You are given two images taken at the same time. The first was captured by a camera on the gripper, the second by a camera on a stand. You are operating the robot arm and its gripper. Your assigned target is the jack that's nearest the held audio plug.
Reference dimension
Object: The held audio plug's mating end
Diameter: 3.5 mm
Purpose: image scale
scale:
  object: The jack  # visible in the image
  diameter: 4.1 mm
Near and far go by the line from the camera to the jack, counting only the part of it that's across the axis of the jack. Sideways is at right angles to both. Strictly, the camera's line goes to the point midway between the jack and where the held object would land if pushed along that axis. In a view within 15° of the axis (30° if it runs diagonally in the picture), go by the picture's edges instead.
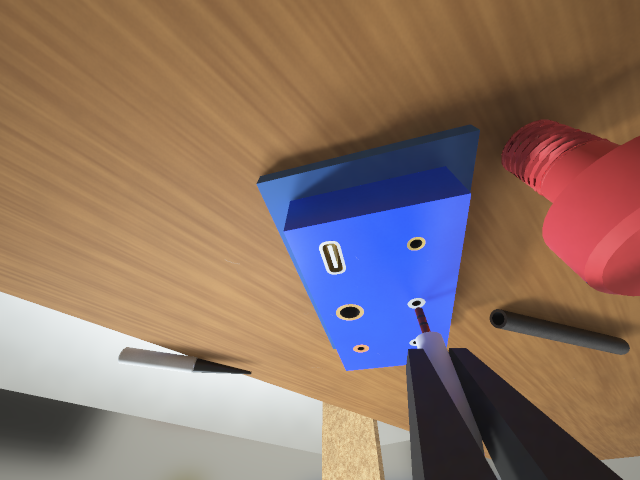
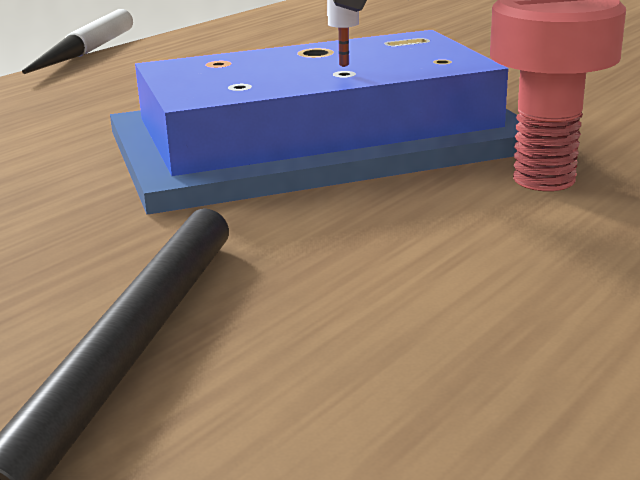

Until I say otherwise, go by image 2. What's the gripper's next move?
It's lined up and straight, so push it straight in.
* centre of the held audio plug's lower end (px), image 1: [418, 308]
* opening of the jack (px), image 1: [416, 303]
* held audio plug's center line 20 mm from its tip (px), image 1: [433, 353]
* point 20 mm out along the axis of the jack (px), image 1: [431, 345]
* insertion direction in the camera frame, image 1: [0.01, -0.65, 0.76]
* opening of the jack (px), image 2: [344, 74]
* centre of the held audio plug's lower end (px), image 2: [344, 65]
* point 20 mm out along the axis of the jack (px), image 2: [343, 14]
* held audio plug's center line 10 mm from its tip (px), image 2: [343, 36]
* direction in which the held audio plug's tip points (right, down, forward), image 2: [0.03, 0.90, 0.44]
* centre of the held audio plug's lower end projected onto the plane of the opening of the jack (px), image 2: [344, 74]
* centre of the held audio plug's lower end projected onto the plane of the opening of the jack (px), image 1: [416, 303]
